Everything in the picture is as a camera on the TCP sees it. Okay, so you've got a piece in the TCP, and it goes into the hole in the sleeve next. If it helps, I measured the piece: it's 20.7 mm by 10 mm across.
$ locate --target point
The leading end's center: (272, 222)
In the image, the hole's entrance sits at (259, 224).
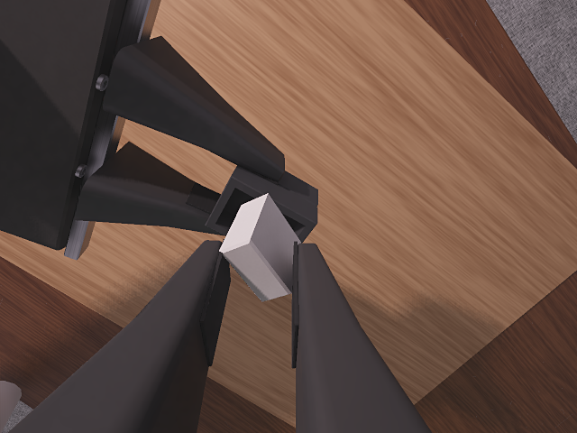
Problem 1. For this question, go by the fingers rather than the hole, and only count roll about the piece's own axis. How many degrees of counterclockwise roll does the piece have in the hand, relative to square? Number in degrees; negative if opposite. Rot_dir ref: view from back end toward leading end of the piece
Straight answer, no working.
31.8
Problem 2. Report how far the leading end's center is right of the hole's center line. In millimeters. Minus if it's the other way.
4.0
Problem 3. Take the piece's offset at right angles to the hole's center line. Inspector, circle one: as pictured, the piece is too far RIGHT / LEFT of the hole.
Right
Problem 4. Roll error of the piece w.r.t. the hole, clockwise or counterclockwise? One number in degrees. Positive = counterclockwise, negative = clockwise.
-30.2
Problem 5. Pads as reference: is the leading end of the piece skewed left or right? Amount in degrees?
Right, 7.8 deg
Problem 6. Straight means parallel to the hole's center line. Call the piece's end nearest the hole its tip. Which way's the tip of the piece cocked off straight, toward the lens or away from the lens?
Toward
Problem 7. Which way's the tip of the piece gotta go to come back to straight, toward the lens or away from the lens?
Away
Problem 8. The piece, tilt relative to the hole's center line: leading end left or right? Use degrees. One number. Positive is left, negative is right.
-2.2
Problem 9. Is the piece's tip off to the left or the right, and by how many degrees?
The right, 2.2°
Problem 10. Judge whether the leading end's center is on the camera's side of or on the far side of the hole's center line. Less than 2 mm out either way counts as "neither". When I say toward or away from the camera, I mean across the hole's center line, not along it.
Camera's side
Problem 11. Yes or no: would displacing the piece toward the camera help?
No
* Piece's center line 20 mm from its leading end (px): (258, 266)
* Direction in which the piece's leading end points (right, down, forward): [0.15, -0.57, 0.81]
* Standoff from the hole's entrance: 9.5 mm
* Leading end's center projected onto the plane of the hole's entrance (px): (276, 208)
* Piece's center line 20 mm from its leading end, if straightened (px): (262, 262)
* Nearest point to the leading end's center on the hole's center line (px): (255, 240)
